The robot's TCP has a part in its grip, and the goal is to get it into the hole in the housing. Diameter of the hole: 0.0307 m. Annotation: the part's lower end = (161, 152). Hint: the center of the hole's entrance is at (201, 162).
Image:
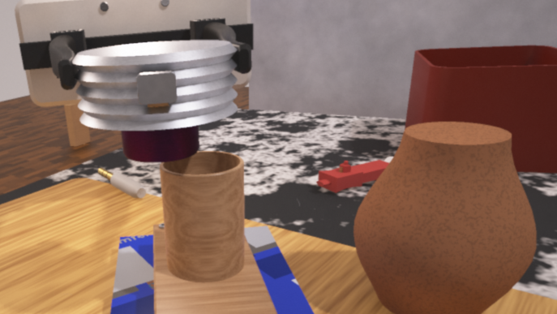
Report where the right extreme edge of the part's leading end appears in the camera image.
(197, 149)
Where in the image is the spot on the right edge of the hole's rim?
(240, 159)
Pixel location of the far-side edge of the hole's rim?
(199, 151)
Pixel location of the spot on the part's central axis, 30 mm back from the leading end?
(155, 70)
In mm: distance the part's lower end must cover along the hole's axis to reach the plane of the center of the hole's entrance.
6.9 mm
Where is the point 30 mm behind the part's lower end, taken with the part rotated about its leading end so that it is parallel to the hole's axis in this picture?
(155, 70)
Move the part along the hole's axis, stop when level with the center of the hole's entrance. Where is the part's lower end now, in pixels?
(162, 169)
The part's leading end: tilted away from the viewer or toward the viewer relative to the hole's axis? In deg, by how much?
0°
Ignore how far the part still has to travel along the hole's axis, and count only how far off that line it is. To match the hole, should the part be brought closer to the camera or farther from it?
Farther
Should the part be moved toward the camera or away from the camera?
away from the camera
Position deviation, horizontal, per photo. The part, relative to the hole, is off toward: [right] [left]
Left
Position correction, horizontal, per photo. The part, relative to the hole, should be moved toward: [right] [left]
Right
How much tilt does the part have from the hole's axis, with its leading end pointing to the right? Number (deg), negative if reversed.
0
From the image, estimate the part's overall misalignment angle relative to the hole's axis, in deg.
0°
